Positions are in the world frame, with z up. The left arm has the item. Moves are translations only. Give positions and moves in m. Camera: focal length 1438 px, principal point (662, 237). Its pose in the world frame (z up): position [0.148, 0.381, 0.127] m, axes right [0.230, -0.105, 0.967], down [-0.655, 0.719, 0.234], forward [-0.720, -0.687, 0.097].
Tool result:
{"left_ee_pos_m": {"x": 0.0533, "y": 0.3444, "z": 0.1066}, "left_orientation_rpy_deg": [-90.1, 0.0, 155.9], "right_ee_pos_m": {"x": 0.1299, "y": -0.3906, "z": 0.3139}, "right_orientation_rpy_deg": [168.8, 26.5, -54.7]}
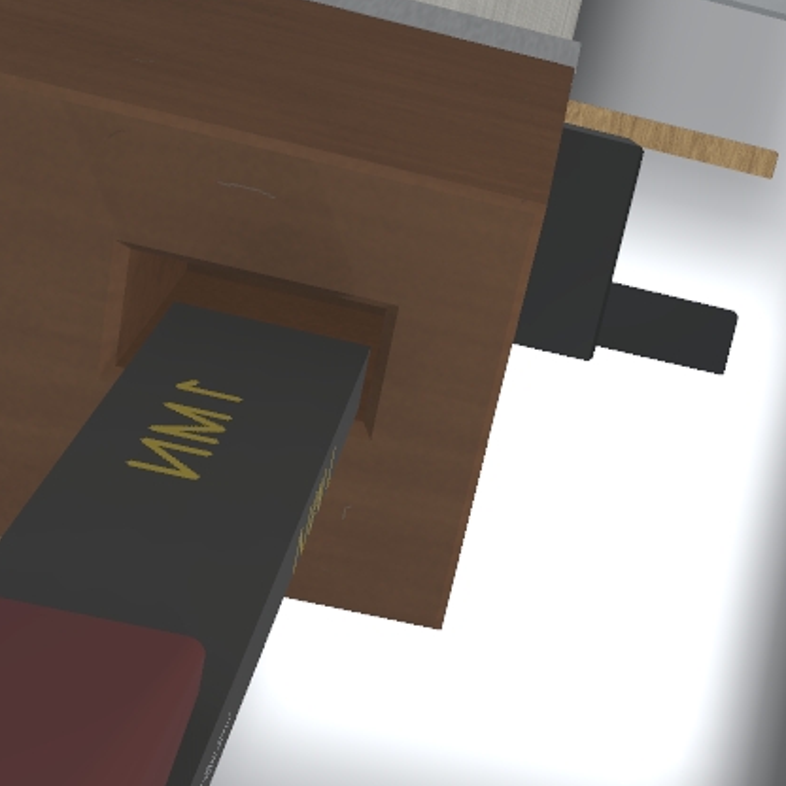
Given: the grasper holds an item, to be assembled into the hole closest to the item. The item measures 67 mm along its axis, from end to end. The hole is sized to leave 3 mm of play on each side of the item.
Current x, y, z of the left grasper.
{"x": 0.0533, "y": 0.3444, "z": 0.1066}

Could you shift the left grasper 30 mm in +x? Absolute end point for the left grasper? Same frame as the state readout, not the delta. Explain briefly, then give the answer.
Now at {"x": 0.0533, "y": 0.3444, "z": 0.1066}
Move by {"x": 0.0300, "y": 0.0000, "z": 0.0000}
x: 0.0533 + 0.0300 = 0.0833
y: 0.3444 + 0.0000 = 0.3444
z: 0.1066 + 0.0000 = 0.1066
=> {"x": 0.0833, "y": 0.3444, "z": 0.1066}
